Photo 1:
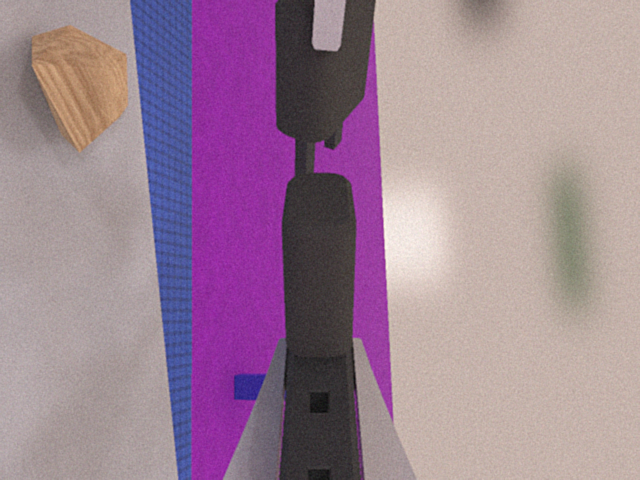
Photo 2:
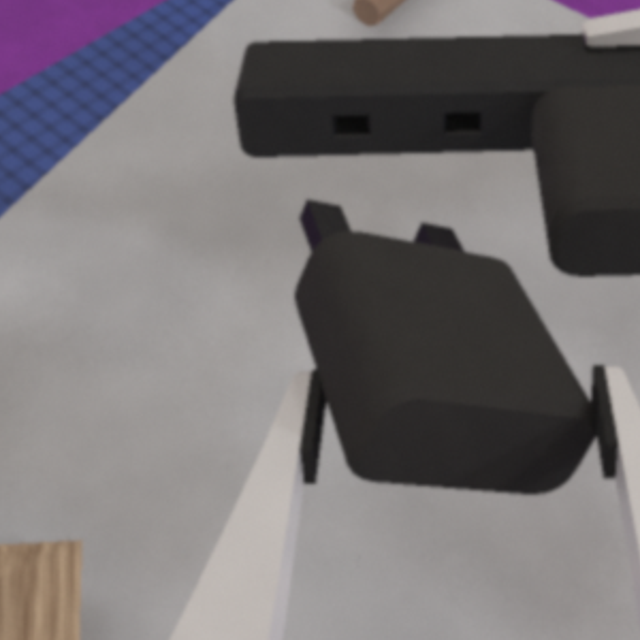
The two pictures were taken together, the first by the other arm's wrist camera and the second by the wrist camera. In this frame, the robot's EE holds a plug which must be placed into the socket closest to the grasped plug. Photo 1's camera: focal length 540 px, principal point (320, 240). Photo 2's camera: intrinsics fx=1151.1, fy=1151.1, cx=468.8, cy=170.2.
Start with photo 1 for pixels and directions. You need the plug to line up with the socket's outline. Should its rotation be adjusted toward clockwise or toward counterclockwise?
It should be adjusted toward counterclockwise.
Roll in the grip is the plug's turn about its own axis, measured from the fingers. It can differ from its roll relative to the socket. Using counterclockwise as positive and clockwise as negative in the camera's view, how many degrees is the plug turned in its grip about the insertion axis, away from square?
-25°
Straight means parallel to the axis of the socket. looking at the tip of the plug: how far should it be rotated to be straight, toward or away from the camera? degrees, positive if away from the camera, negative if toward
-16°
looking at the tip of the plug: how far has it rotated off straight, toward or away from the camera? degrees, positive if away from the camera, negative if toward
+16°
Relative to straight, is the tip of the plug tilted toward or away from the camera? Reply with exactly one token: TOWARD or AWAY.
AWAY
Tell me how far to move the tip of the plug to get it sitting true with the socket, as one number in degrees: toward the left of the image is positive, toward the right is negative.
-3°
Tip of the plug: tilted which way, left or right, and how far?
3° to the left
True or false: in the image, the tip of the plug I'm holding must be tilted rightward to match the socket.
True
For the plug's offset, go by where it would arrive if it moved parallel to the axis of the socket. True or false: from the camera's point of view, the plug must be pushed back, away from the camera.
False
